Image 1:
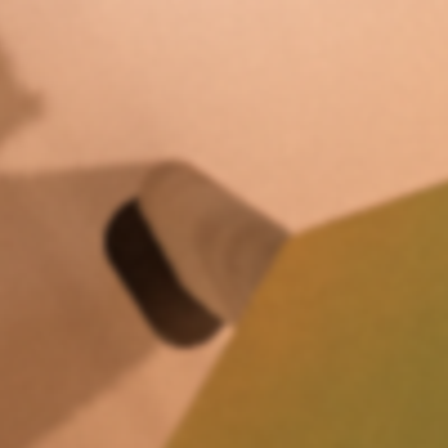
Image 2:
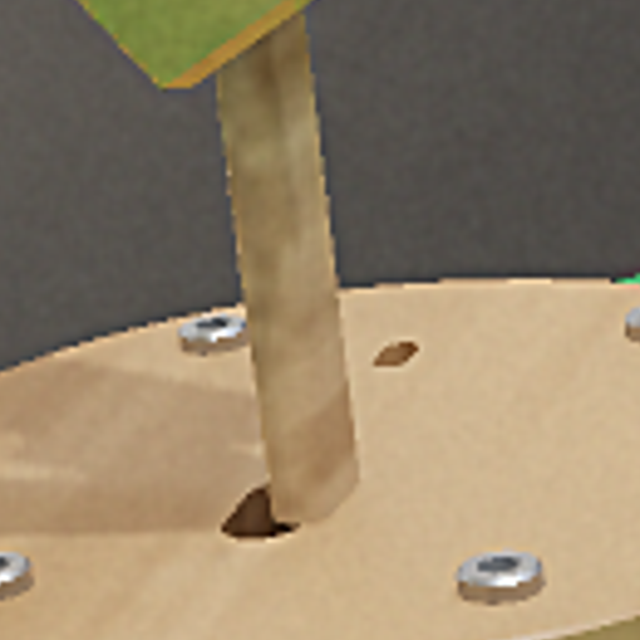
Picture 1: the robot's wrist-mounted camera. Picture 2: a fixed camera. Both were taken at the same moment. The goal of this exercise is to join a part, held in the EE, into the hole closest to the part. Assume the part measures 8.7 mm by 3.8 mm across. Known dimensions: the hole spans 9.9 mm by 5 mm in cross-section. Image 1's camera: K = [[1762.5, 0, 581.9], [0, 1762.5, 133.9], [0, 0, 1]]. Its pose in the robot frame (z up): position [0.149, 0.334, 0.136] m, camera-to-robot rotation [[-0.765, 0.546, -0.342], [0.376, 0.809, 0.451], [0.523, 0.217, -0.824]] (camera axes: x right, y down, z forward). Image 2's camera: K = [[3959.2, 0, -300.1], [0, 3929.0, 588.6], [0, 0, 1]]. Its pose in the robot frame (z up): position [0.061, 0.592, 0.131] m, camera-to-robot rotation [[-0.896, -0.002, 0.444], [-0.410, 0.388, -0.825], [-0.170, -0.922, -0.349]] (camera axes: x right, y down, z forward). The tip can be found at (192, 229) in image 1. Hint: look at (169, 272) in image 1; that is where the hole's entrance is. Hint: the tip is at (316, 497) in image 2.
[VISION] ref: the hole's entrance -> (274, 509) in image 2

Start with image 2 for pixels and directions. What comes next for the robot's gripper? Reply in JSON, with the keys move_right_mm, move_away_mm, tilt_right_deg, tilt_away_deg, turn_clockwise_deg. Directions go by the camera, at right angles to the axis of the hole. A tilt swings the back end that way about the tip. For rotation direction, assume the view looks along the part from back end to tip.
{"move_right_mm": -2.6, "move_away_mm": -0.7, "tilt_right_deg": 0, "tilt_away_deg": 0, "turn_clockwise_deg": -3}
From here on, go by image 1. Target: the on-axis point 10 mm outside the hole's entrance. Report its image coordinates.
(234, 328)
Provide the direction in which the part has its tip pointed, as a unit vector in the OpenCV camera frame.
[-0.52, -0.22, 0.82]
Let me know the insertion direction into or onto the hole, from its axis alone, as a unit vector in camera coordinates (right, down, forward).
[-0.52, -0.22, 0.82]
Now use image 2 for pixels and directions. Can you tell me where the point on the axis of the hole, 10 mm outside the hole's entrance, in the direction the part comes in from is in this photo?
(254, 356)
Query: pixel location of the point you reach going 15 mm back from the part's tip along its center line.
(287, 267)
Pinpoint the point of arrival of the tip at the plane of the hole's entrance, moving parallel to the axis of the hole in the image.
(316, 500)
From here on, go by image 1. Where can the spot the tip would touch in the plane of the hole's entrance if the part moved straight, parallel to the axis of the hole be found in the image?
(191, 228)
